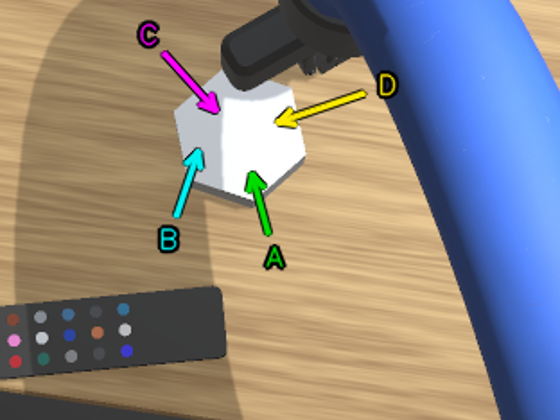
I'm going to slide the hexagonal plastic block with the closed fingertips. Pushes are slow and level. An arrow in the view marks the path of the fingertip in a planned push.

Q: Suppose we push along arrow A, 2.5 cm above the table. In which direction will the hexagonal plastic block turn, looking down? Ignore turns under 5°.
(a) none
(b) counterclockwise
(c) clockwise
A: a
